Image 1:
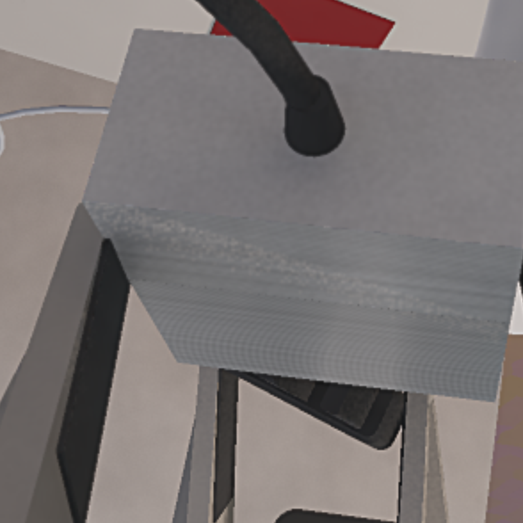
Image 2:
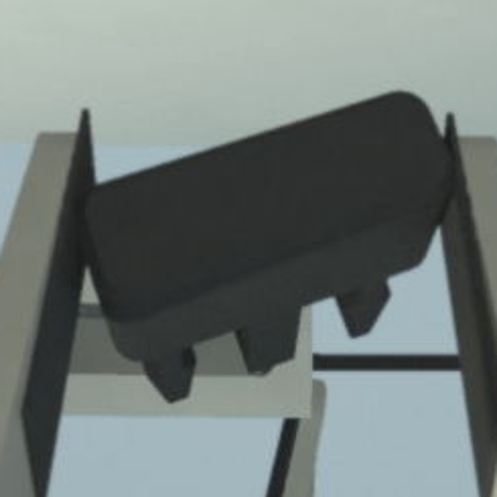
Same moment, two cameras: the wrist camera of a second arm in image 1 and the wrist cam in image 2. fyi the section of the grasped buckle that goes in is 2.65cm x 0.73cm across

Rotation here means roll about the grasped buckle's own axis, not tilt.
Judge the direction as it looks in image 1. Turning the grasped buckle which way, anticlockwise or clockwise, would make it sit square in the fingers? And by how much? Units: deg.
anticlockwise, 20°
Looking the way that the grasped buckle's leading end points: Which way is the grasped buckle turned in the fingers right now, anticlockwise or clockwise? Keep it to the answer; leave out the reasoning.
anticlockwise
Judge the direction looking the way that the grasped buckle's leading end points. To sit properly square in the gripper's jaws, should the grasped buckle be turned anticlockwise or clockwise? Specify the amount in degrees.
clockwise, 20°
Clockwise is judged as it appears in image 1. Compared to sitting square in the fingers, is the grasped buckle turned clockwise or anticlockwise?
clockwise
